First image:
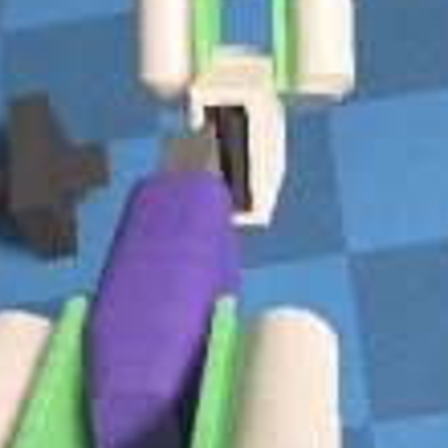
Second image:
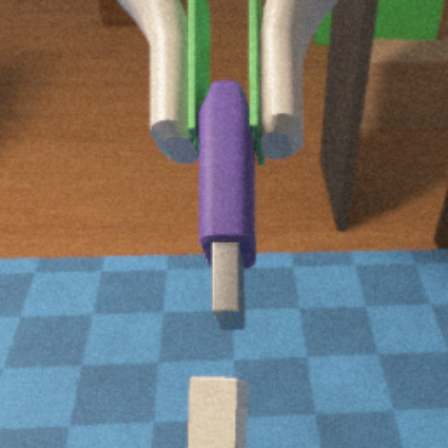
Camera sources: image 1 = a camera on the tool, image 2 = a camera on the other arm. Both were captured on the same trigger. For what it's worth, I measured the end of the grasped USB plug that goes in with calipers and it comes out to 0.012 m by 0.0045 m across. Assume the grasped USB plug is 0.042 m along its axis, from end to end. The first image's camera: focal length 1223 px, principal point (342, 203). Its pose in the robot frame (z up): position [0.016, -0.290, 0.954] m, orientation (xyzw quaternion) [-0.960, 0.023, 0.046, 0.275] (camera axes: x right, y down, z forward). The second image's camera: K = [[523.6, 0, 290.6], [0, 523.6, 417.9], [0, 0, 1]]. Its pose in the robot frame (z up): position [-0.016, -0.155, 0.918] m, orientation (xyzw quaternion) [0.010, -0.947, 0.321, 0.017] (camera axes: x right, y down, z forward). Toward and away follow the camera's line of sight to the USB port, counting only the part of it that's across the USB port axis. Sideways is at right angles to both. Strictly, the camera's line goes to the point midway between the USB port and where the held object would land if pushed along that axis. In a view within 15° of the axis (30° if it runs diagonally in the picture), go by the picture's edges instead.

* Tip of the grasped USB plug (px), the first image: (200, 182)
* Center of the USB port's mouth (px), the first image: (227, 160)
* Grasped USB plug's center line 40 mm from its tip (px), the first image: (142, 428)
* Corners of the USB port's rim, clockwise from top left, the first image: (202, 105), (246, 104), (252, 213), (209, 214)
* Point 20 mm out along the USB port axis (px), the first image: (197, 226)
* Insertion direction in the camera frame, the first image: [0.05, -0.33, 0.94]
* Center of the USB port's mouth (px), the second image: (221, 379)
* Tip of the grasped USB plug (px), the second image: (229, 321)
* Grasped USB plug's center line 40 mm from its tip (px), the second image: (228, 107)
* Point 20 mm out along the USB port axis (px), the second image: (224, 266)
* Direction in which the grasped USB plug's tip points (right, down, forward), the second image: [0.02, 1.00, -0.10]
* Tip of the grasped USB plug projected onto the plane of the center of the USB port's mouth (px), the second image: (227, 379)
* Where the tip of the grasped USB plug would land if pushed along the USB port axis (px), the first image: (215, 152)

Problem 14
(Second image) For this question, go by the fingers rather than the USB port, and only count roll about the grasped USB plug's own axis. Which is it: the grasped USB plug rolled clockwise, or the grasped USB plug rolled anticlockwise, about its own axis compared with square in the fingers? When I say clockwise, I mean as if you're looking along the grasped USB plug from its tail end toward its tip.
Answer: Anticlockwise

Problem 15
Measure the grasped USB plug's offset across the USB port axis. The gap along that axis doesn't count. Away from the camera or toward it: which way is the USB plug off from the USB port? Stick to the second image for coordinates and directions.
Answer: toward

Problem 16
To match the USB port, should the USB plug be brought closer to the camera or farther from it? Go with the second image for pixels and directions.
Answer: Farther

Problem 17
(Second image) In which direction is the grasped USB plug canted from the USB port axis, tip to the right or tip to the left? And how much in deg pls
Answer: Right, 2°

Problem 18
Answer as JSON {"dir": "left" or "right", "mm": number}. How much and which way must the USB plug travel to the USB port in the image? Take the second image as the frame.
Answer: {"dir": "left", "mm": 1.1}

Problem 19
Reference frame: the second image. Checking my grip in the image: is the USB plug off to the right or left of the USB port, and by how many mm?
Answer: Right, 1.1 mm

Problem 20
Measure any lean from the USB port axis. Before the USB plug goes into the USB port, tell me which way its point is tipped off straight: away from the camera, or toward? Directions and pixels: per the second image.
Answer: Toward
